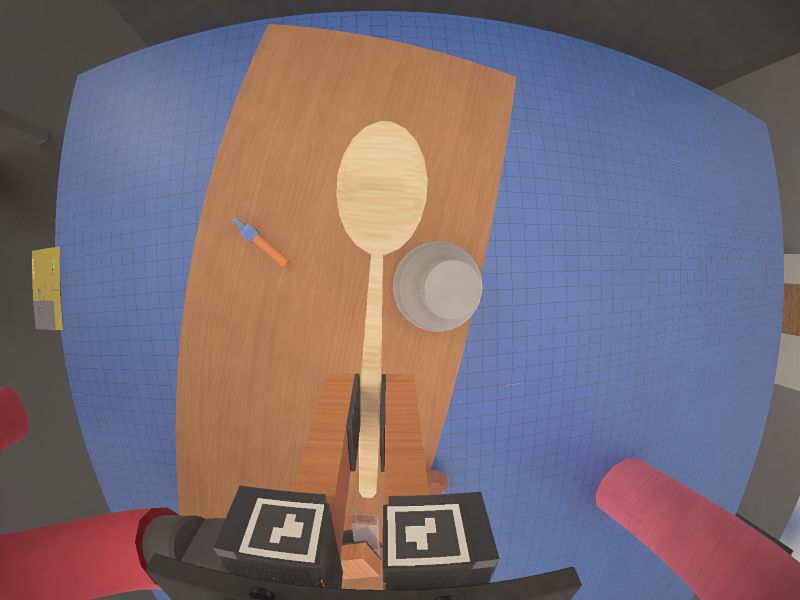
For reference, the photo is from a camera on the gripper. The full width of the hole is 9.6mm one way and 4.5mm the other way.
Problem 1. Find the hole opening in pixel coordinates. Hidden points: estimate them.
(365, 518)
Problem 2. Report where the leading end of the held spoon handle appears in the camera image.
(367, 496)
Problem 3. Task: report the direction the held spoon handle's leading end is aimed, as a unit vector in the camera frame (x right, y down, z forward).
[-0.07, 0.94, 0.34]
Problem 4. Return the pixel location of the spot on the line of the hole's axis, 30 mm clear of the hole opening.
(362, 479)
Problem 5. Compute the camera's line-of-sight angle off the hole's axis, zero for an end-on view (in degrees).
38 degrees
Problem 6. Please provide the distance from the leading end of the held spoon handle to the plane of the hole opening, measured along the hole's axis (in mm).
19 mm
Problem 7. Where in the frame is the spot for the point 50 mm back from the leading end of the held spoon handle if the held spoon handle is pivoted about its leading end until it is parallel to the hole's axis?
(363, 412)
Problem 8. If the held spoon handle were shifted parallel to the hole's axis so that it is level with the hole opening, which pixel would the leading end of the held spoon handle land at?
(368, 519)
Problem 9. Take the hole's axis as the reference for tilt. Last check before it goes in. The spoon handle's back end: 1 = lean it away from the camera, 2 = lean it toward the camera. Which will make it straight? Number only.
1
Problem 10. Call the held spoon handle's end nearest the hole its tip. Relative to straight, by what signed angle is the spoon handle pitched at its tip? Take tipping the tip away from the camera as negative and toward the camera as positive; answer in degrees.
-3°
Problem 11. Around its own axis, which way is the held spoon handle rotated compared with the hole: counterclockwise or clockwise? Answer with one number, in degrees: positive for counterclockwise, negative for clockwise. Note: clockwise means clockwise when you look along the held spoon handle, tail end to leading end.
0
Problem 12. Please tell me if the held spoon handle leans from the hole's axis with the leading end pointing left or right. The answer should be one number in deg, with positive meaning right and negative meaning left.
-3
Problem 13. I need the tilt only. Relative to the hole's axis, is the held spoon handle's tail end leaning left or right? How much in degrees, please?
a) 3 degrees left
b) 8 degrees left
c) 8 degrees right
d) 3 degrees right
d
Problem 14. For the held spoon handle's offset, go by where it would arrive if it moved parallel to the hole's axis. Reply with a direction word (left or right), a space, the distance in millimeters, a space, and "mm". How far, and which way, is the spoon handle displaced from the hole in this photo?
right 2 mm
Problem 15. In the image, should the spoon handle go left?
Yes
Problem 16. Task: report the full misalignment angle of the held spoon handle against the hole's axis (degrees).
4 degrees
